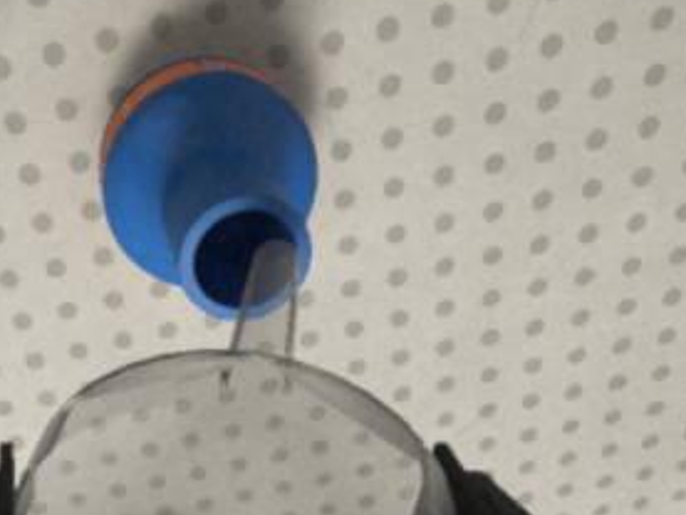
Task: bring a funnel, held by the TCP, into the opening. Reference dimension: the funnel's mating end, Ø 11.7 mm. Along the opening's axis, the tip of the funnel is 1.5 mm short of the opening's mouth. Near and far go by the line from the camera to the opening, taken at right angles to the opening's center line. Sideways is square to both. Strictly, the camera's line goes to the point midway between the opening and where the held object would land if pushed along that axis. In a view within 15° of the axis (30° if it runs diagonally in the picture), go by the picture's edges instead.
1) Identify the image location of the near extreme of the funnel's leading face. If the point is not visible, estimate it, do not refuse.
(267, 241)

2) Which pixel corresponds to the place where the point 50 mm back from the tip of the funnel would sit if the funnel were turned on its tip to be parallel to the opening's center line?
(347, 387)

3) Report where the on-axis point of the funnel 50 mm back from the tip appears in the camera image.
(251, 405)

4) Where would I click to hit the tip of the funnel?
(277, 261)

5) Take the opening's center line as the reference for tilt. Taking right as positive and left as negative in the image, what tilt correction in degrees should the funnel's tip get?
-17°

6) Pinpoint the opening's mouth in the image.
(245, 260)

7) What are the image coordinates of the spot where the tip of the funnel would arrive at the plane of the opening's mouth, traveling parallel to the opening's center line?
(275, 258)

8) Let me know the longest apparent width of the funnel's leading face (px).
47 px

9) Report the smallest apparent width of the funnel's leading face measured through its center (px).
42 px

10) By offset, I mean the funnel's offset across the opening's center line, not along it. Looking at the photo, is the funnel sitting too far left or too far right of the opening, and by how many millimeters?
Too far right, 5.6 mm

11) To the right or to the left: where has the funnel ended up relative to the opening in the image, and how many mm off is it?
To the right, 5.6 mm
